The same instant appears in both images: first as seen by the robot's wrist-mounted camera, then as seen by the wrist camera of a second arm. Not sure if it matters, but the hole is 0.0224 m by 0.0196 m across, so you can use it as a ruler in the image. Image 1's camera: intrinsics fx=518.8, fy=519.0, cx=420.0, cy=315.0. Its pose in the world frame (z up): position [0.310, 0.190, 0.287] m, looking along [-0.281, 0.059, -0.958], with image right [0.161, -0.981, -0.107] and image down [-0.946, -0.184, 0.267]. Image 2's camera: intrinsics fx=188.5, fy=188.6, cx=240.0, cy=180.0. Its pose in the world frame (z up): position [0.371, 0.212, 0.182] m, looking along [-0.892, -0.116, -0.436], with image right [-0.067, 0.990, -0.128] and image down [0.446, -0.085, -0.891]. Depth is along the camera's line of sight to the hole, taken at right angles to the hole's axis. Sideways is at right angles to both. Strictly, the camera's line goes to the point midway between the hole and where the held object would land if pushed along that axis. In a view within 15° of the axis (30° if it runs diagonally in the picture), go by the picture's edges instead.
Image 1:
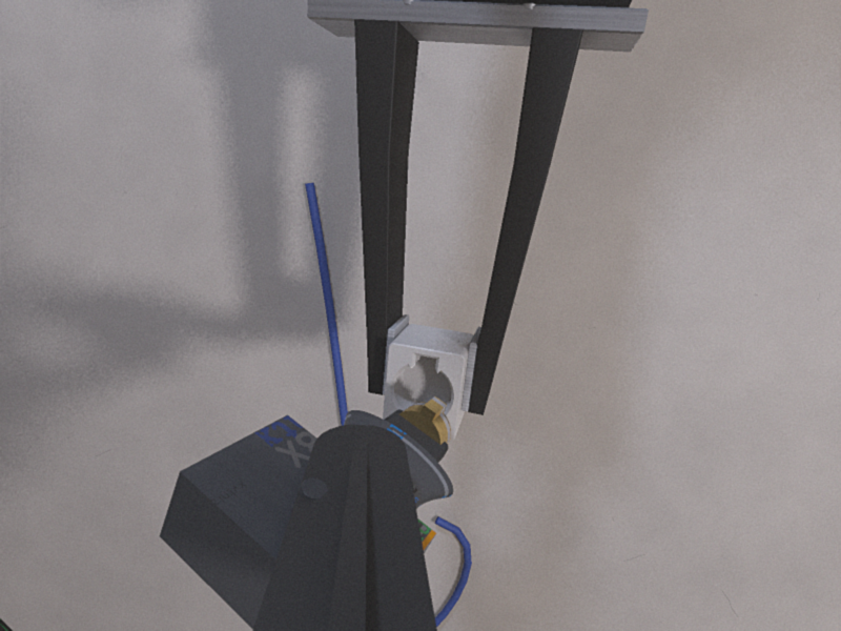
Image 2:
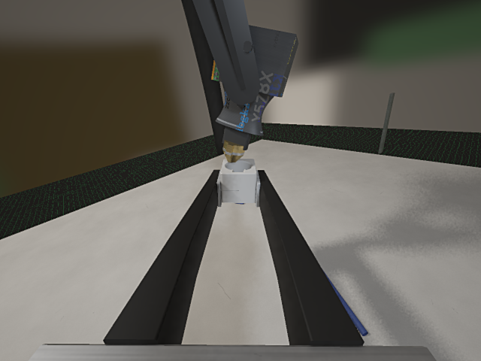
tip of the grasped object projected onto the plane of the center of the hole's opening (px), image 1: (436, 418)
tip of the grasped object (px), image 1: (435, 419)

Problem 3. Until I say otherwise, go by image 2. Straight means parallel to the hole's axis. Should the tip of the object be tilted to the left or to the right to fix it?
The tip should be tilted to the right.

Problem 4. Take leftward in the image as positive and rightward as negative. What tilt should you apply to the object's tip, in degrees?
-13°
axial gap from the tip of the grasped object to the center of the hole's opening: 1 mm
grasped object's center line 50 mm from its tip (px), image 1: (350, 492)
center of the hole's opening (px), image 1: (421, 393)
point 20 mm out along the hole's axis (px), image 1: (405, 419)

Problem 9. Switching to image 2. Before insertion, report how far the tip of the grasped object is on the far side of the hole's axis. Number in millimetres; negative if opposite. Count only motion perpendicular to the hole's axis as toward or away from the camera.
+8

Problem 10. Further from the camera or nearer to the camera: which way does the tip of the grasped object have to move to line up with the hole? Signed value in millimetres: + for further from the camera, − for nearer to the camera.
-8
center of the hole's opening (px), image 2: (238, 165)
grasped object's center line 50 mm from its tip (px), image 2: (246, 93)

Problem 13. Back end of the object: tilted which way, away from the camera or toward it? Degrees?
Toward the camera, 2°

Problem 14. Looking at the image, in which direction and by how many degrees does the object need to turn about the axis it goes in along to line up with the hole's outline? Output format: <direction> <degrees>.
counterclockwise 20
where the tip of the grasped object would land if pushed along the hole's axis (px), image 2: (231, 161)
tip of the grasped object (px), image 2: (231, 160)

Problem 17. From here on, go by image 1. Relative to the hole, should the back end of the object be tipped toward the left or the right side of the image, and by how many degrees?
Toward the right side, 13 degrees

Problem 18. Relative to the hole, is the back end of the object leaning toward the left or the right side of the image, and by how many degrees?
Toward the left side, 13 degrees
